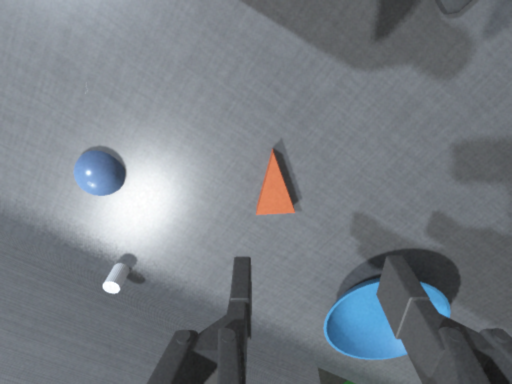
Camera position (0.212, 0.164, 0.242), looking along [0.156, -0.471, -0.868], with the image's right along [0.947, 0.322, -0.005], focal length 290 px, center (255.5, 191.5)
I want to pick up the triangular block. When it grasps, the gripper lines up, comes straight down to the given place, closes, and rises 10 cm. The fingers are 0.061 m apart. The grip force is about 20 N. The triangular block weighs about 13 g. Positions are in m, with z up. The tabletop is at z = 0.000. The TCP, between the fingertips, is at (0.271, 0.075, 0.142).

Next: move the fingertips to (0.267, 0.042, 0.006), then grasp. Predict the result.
It's held firmly, and lifts cleanly.

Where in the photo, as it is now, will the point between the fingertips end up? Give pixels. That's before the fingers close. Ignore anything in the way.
(270, 189)

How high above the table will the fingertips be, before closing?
0.006 m
